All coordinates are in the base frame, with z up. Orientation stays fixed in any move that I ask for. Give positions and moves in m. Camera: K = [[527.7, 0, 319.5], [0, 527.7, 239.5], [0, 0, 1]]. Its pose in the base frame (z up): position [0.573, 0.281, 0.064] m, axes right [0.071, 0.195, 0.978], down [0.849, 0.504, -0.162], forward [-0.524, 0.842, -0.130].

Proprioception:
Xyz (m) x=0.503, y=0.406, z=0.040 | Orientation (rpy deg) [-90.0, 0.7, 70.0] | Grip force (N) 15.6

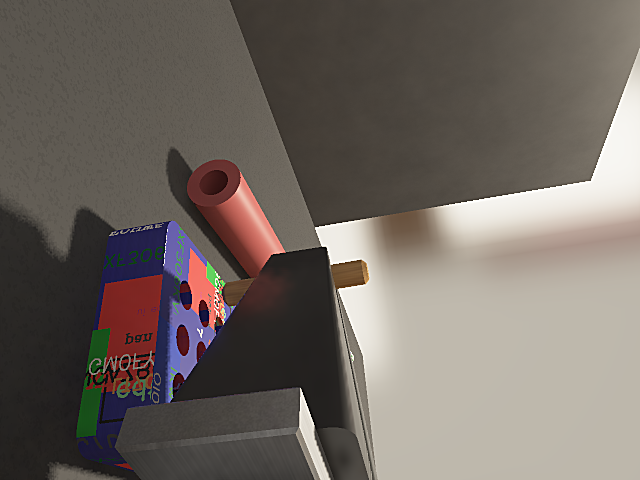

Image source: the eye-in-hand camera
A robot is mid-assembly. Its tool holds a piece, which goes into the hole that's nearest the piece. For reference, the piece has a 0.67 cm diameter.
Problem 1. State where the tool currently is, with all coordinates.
x=0.503, y=0.406, z=0.040
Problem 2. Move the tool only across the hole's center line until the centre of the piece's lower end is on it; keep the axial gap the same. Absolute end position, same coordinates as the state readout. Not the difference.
x=0.503, y=0.402, z=0.040
